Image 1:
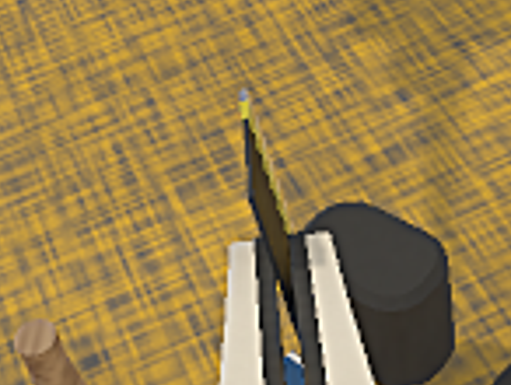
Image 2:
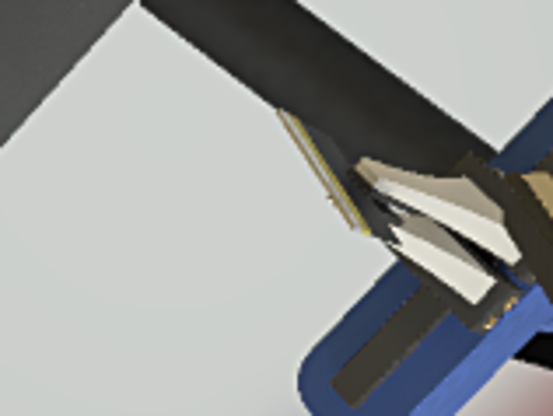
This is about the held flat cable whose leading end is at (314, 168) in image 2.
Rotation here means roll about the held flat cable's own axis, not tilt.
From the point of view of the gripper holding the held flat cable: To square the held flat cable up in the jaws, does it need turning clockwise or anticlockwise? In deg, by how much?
11° clockwise

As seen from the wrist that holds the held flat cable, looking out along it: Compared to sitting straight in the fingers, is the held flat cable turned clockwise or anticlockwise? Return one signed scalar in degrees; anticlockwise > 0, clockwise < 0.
11

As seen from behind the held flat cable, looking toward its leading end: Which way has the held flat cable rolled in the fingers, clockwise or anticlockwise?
Anticlockwise
